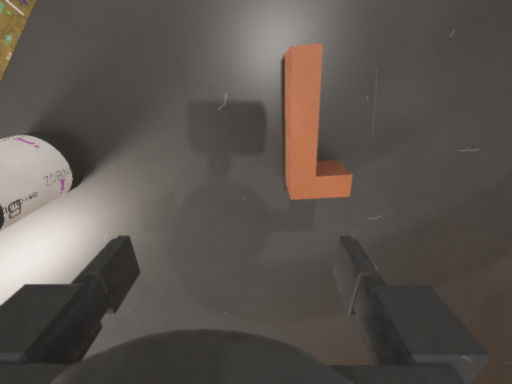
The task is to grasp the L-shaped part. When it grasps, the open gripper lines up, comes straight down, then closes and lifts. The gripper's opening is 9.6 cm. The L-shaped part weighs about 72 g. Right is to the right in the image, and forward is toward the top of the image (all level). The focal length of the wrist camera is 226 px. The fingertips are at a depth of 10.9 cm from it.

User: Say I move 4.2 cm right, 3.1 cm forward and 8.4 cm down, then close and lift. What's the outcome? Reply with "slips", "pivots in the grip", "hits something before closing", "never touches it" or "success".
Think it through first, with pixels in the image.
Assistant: Open fingertips: (236, 145) and (362, 146)
Their height above the table: 2.1 cm
Way in: clear.
The fingers overlap it by 1.4 cm from their tips.
Width at the pads: 1.8 cm
Once gripped, the pads press on it head-on.
Weight: about 72 g
Center of mass: (306, 139), 0.6 cm horizontally from the middle of where it's gripped
The pads can hold that.
Answer: success

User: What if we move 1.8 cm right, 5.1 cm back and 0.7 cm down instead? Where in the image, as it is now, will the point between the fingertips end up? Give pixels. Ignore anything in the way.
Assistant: (269, 312)
